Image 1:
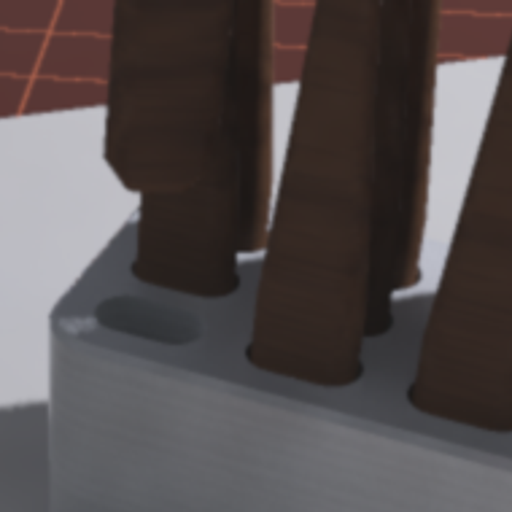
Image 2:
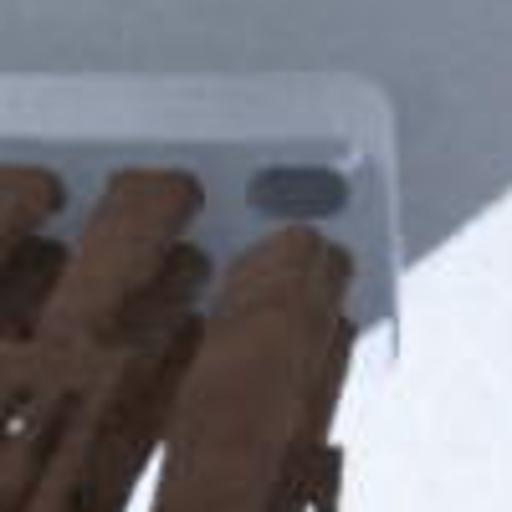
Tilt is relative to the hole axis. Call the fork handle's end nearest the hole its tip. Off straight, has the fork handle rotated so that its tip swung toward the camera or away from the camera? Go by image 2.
Toward the camera
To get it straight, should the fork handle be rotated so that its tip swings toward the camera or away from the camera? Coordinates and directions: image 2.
Away from the camera
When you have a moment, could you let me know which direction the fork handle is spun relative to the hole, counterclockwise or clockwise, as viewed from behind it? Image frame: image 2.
Counterclockwise
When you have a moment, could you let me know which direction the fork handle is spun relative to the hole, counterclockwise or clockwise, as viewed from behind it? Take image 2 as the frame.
Counterclockwise
